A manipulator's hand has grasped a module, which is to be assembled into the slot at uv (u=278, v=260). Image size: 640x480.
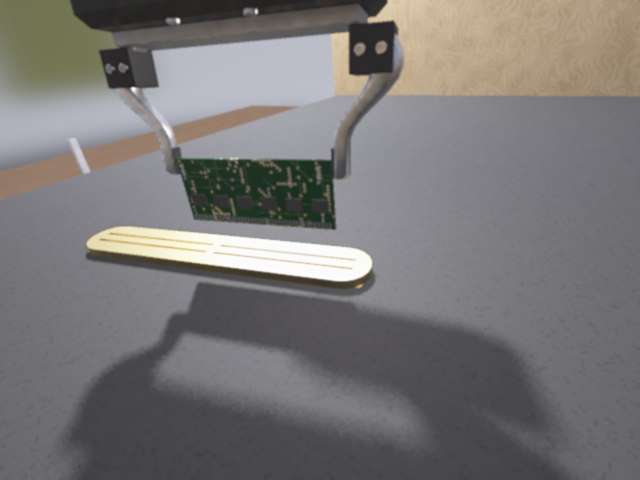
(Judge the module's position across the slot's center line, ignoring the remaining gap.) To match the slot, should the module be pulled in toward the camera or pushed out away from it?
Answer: Pulled in
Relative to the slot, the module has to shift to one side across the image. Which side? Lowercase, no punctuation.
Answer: right
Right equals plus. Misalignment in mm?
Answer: -5.9 mm
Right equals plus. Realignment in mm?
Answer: 5.9 mm
